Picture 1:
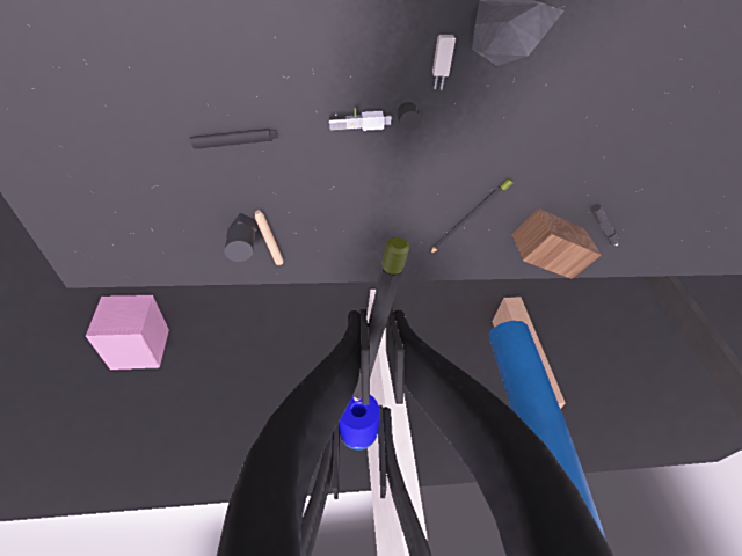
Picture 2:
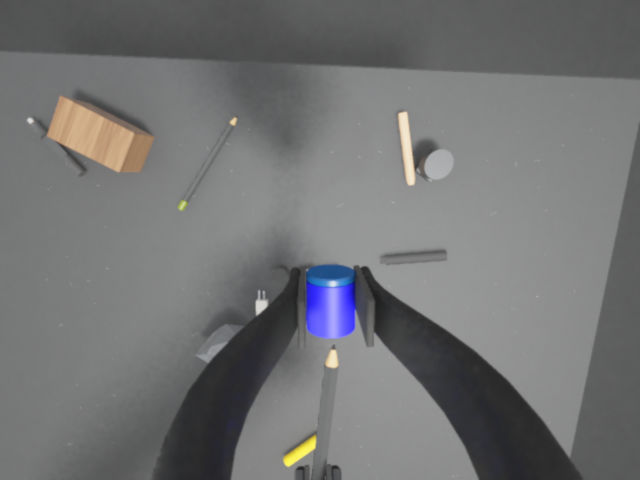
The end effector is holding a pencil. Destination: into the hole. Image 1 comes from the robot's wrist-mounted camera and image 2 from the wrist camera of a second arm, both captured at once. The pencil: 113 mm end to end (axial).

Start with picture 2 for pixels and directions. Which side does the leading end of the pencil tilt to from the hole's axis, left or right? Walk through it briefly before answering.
Leading end at [334, 344]
50 mm back along its center line: [322, 444]
If it were straight, that would be at [334, 438]
The difference has a component of 11.9 px left
At about 2.11 px/mm, that's 11.9 / 2.11 = 5.6 mm
Its back end leans asin(5.6 / 50) = 6° that way, so its leading end points right
Final answer: right
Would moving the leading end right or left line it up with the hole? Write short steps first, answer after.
Leading end at [334, 344], hole at [330, 326]
Gap along the axis ≈ 9.1 mm
Pushed straight in, it lands at [334, 325]
Its miss has a component of 3.1 px right
Scale that way ≈ 2.27 px/mm
Offset = 3.1 / 2.27 = 1.4 mm
Final answer: left
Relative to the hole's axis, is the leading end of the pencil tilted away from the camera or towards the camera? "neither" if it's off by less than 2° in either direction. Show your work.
Leading end at [334, 344]
50 mm back along its center line: [322, 444]
If it were straight, that would be at [334, 438]
The difference has a component of 7.1 px towards the camera
At about 1.62 px/mm, that's 7.1 / 1.62 = 4.4 mm
Its back end leans asin(4.4 / 50) = 5° that way, so its leading end points away from the camera
Final answer: away
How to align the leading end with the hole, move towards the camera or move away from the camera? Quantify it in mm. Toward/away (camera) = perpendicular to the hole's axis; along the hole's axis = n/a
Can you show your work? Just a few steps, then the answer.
Picture 2: leading end at [334, 344], hole at [330, 326]
Picture 1: leading end at [356, 400], hole at [358, 409]
Let g be the gap along the axis, d the offset away from picture 2's camera, and s the offset to the right in picture 2
s ≈ 1.4 mm
In picture 2 it looks 8.1 mm out along the axis: 0.89 g - 0.46 d = 8.1
In picture 1 it looks 4.3 mm out along the axis: 0.46 g + 0.89 d - 0.06 s = 4.3
Solving: g = 9.2 mm, d = 0.2 mm
Final answer: 0.2 mm towards
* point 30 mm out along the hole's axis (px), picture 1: [358, 378]
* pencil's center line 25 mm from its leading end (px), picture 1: [362, 377]
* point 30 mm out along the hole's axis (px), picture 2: [331, 385]
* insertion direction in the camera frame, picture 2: [-0.01, -0.97, -0.24]
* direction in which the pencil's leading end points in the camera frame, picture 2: [0.11, -0.98, -0.16]
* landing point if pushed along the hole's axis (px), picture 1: [356, 409]
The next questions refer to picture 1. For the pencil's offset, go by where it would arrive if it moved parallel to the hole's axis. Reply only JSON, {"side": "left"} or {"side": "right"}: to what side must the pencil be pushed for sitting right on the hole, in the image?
{"side": "right"}
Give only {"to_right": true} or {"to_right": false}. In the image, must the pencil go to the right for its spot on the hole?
{"to_right": true}
